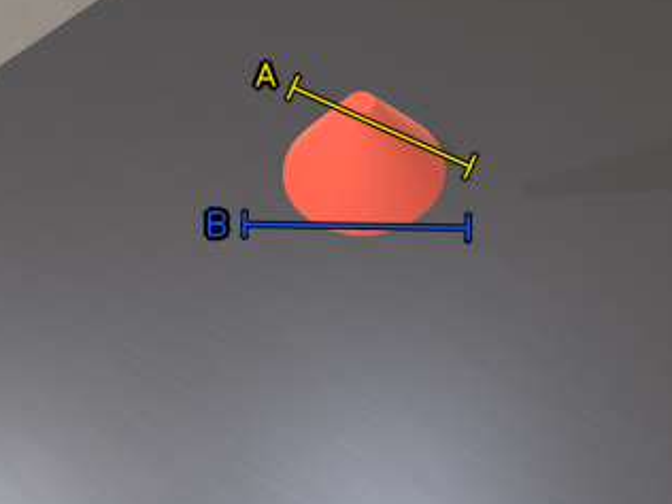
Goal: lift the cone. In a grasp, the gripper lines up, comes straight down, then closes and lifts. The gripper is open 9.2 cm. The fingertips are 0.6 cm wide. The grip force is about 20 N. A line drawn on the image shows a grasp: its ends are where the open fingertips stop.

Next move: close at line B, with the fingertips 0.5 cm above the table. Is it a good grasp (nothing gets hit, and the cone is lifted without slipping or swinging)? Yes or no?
No
